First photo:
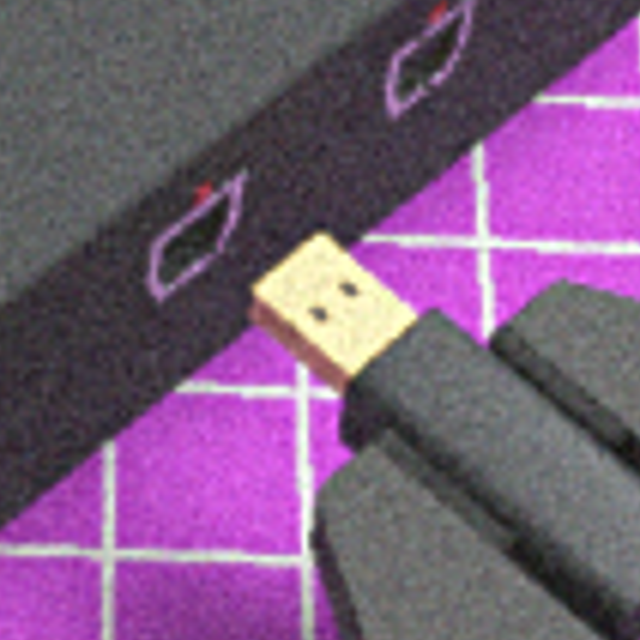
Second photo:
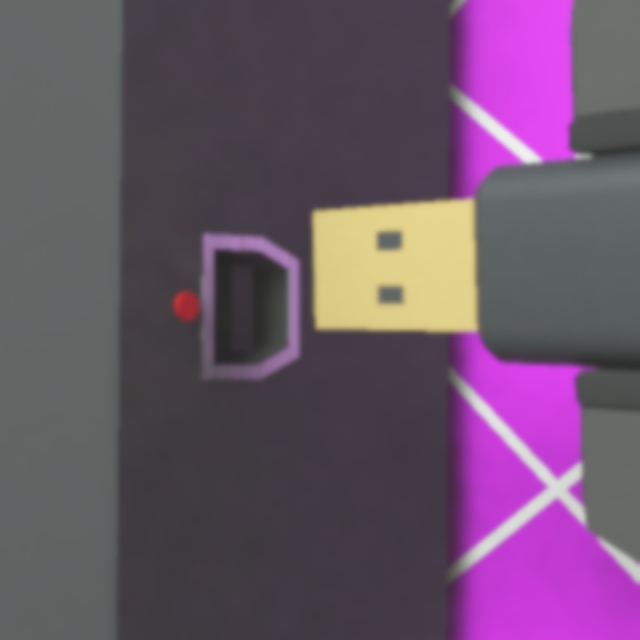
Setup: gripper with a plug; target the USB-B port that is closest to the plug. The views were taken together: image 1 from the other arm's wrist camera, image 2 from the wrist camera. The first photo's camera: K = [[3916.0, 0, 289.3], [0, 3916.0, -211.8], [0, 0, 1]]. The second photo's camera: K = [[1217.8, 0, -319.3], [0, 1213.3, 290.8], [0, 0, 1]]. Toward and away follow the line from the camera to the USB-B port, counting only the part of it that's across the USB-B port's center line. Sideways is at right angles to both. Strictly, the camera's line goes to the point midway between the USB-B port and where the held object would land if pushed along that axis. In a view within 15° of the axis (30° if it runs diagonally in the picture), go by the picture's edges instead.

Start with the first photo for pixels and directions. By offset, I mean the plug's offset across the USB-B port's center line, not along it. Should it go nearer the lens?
Yes
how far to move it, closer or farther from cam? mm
closer, 1 mm
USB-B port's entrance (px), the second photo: (251, 307)
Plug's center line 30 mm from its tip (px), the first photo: (546, 510)
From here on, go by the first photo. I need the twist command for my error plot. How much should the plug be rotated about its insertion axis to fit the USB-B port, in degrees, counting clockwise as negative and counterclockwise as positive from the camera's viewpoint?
-3°
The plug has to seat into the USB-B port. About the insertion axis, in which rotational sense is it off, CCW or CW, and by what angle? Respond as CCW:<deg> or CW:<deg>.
CCW:3
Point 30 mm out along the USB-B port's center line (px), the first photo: (452, 467)
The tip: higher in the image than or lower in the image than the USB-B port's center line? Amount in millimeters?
Higher, 2 mm
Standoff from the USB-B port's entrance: 8 mm
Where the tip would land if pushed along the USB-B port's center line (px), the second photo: (253, 271)
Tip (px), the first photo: (282, 283)
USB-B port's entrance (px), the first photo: (193, 242)
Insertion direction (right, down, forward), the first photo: [-0.71, -0.56, 0.41]
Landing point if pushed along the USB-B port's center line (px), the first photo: (216, 225)
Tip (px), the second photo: (348, 268)
